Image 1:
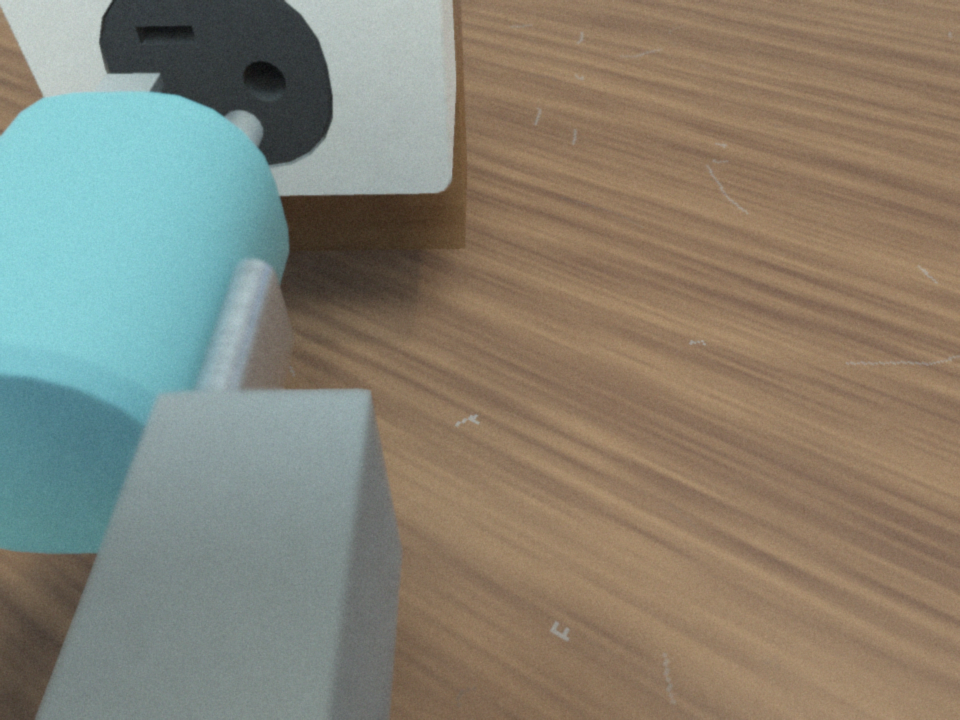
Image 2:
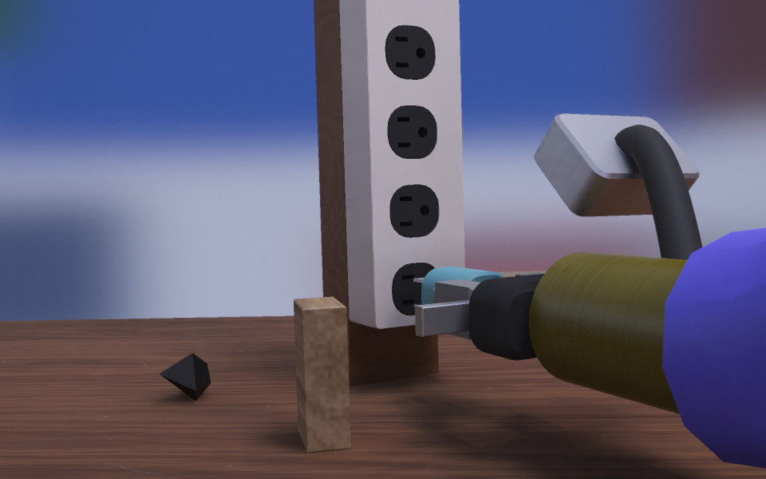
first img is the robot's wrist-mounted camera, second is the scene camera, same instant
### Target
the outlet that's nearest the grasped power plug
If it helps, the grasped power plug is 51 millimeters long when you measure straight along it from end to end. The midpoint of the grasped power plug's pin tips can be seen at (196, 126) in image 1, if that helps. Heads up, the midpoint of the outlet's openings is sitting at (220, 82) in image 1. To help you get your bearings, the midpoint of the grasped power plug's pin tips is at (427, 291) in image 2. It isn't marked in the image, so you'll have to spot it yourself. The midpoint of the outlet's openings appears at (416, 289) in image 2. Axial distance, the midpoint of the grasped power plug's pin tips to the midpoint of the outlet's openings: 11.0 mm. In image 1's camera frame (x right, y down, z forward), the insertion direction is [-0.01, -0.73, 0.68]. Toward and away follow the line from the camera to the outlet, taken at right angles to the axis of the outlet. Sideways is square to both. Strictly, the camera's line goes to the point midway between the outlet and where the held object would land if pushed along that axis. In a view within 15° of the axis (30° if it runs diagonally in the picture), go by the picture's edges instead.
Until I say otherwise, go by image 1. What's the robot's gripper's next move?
It's lined up and straight, so push it straight in.
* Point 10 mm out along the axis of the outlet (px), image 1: (201, 121)
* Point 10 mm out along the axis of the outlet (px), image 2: (427, 290)
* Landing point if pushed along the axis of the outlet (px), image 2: (416, 289)
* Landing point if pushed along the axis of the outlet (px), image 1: (217, 83)
